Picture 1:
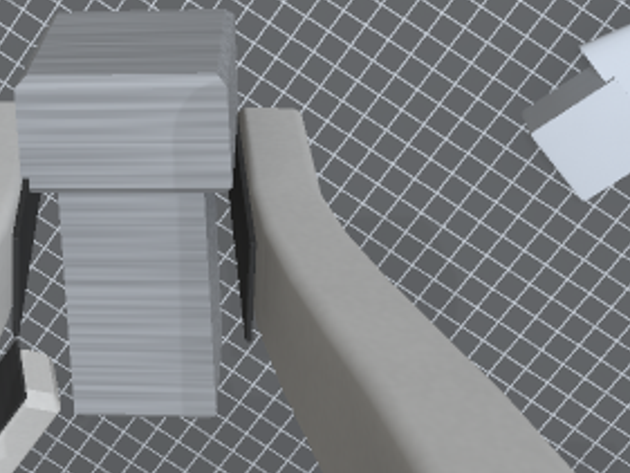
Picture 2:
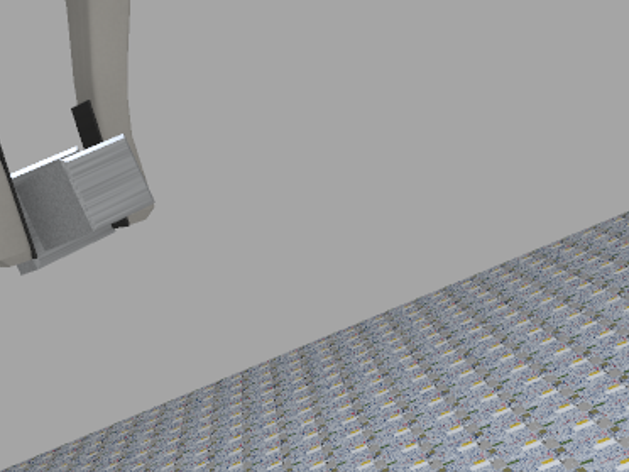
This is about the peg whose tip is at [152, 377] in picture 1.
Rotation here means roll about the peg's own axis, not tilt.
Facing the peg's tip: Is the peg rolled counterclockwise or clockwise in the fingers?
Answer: Counterclockwise
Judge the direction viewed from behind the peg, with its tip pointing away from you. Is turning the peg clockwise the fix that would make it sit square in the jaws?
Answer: No
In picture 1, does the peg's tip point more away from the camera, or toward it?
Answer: Away
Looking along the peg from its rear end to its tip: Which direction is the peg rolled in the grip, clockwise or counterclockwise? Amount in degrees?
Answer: Clockwise, 6°
